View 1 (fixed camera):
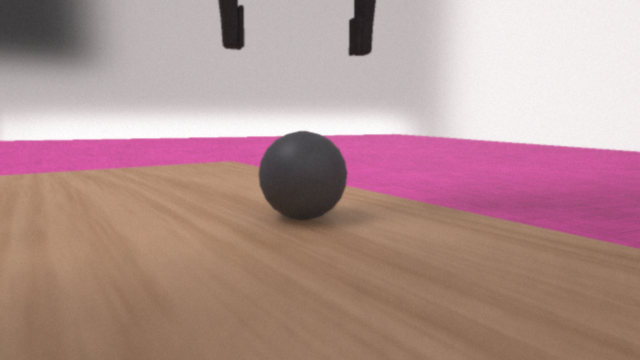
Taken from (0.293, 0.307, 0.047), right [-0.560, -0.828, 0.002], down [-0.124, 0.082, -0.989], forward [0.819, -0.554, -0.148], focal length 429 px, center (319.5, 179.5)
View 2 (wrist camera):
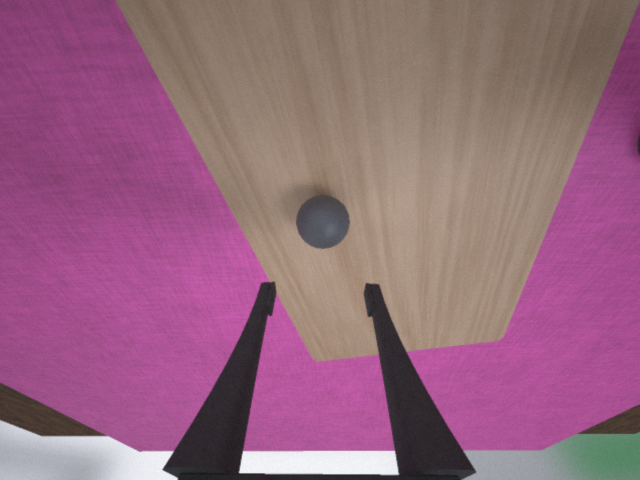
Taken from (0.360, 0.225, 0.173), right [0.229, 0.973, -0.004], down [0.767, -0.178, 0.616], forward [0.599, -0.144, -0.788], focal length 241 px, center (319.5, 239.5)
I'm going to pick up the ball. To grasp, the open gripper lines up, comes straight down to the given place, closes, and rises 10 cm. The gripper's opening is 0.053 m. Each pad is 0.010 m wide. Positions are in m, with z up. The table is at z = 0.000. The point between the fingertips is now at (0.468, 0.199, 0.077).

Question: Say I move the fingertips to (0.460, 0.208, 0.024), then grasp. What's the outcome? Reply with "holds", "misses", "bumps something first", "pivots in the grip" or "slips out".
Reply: holds
